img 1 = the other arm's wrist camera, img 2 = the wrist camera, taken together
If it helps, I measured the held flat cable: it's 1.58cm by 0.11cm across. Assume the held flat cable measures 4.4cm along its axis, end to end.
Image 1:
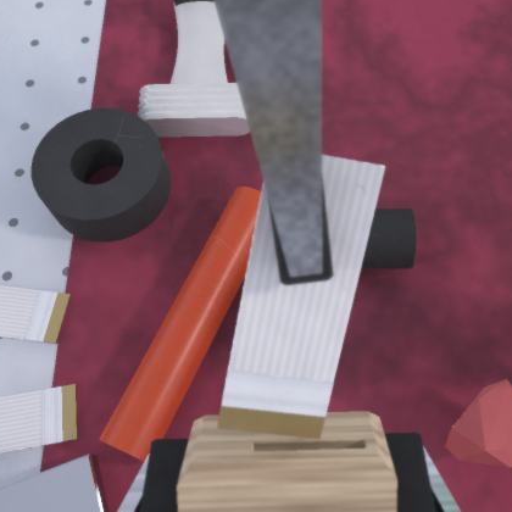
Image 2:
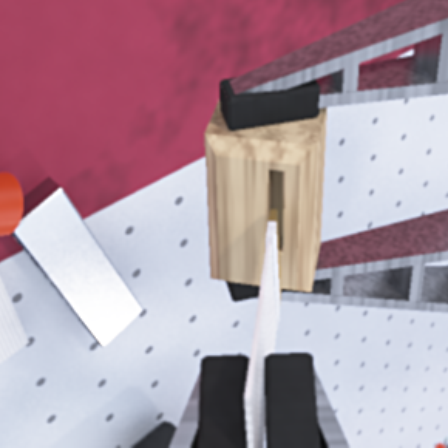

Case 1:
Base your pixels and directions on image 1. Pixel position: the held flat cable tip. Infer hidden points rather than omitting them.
(269, 431)

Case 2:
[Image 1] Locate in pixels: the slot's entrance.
(308, 444)

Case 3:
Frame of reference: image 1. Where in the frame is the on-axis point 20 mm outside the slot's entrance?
(308, 321)

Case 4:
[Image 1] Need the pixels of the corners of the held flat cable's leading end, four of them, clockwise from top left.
(217, 424), (319, 434), (320, 439), (217, 428)

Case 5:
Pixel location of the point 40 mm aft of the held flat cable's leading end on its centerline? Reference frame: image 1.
(322, 182)

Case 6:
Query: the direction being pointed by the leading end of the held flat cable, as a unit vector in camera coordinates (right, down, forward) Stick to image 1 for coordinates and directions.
[-0.20, 0.94, 0.28]

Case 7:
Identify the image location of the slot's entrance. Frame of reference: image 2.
(275, 212)

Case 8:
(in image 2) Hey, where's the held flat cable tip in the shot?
(275, 252)

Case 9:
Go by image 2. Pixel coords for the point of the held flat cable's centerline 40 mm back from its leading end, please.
(254, 429)

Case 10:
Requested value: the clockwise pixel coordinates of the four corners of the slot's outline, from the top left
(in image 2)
(268, 170), (283, 172), (281, 252), (267, 250)

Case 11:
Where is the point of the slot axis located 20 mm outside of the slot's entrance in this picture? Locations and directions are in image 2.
(251, 302)

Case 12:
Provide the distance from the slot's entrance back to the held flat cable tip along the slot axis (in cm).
0.27 cm

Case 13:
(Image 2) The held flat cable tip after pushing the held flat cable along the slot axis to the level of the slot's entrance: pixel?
(278, 241)

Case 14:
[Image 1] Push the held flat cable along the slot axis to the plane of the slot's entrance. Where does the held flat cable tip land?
(269, 447)

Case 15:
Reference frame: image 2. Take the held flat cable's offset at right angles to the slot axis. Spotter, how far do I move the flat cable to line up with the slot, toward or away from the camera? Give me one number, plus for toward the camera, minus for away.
+5.8 mm

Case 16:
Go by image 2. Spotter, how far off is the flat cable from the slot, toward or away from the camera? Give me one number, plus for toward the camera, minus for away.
-5.8 mm

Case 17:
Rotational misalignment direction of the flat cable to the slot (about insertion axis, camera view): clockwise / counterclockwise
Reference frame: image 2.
counterclockwise

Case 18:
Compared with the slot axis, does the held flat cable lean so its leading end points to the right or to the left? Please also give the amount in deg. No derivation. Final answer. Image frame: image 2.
left, 4°

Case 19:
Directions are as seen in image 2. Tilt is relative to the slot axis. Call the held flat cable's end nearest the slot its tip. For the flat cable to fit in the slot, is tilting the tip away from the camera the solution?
No

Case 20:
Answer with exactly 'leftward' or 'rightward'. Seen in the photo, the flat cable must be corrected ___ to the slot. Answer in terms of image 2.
leftward

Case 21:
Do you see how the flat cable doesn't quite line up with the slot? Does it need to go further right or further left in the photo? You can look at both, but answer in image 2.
It needs to go further left.

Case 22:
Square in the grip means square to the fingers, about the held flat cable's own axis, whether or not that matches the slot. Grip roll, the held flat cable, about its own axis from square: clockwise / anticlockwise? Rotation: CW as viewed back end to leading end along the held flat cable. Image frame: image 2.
anticlockwise

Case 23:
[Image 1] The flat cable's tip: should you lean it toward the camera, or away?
toward

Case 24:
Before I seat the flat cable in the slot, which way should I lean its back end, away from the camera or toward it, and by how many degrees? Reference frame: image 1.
Away from the camera, by 6 degrees.

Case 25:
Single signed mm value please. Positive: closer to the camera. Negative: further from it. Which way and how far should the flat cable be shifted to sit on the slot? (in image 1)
-0.7

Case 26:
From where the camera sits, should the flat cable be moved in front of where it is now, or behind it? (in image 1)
behind
